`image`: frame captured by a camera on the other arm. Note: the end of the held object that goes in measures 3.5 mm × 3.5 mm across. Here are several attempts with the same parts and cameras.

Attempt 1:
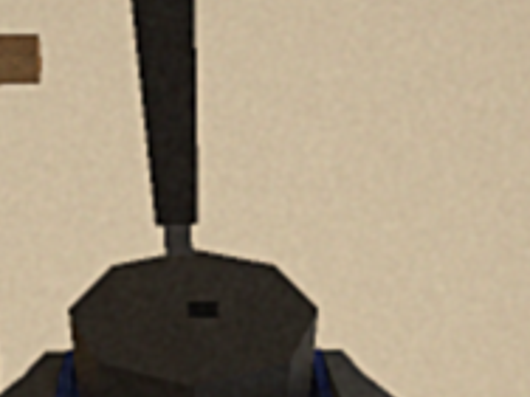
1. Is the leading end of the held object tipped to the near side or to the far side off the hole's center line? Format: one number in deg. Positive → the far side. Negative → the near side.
5.1

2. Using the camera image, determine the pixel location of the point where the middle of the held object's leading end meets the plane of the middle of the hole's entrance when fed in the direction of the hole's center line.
[179, 292]

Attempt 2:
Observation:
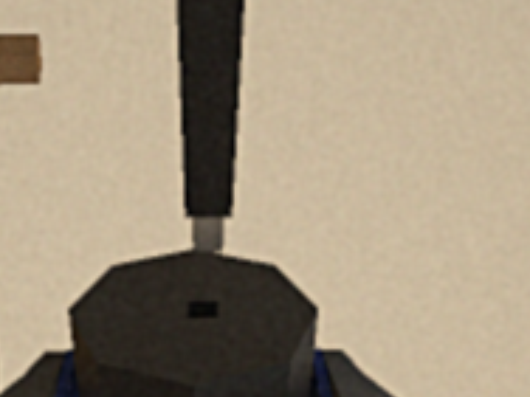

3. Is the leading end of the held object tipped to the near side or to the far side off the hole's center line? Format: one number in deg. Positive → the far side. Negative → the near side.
4.9

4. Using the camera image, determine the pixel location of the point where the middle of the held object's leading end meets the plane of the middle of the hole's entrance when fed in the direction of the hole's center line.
[206, 321]

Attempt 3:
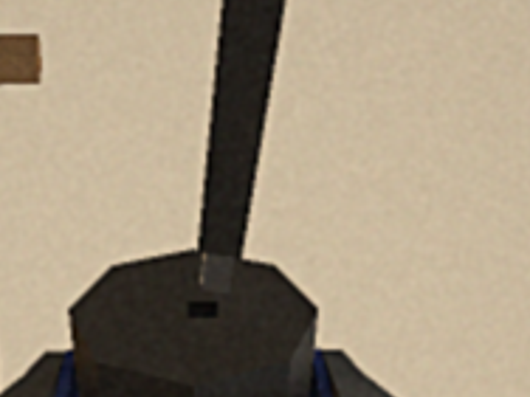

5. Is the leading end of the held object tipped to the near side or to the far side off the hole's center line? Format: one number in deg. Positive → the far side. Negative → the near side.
-13.6

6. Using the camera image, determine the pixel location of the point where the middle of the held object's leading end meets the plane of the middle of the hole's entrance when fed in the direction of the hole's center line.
[214, 309]

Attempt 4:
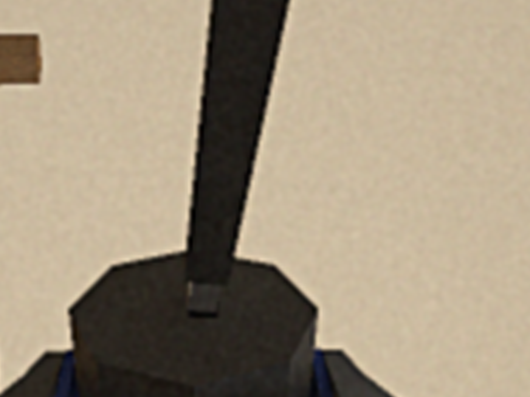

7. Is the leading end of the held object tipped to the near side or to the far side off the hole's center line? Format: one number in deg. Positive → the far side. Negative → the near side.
9.2

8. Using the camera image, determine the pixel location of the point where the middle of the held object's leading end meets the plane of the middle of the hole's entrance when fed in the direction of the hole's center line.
[201, 314]
